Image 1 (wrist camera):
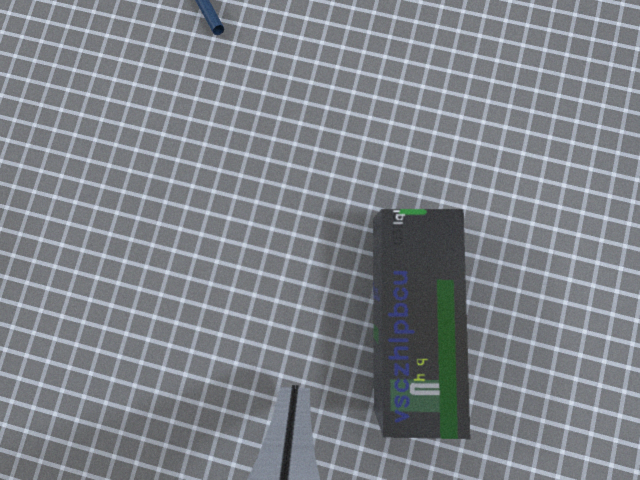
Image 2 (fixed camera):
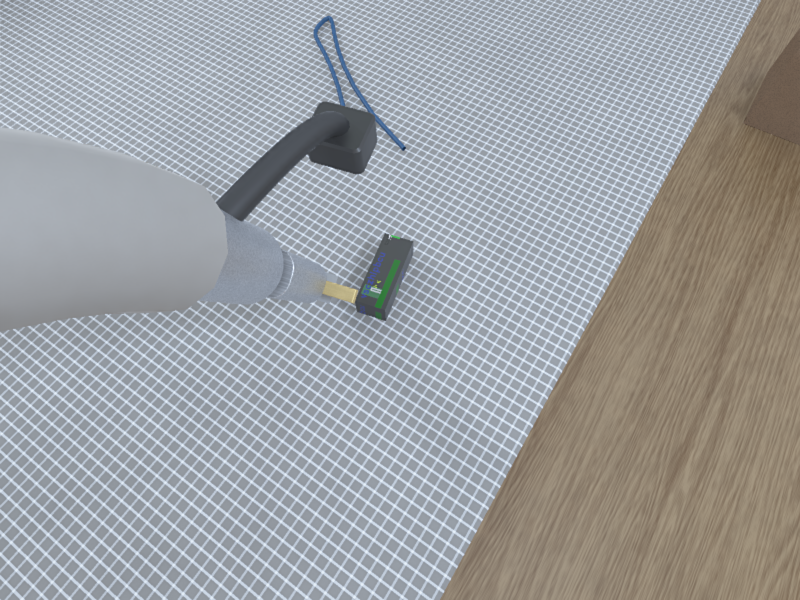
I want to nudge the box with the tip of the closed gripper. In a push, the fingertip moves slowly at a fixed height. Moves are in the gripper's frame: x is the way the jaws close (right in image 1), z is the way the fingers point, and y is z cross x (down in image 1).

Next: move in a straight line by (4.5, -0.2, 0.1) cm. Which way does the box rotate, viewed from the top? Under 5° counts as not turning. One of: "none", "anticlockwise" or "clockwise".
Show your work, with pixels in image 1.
The push goes from (295, 400) to (441, 394).
In image 1, it goes mostly right.
The center of mass is at (415, 315).
The push's line passes below the center of mass.
Pushing right, below the center of mass, turns it counterclockwise.
Answer: anticlockwise

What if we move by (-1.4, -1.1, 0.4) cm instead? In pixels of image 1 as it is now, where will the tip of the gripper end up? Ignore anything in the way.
(251, 361)
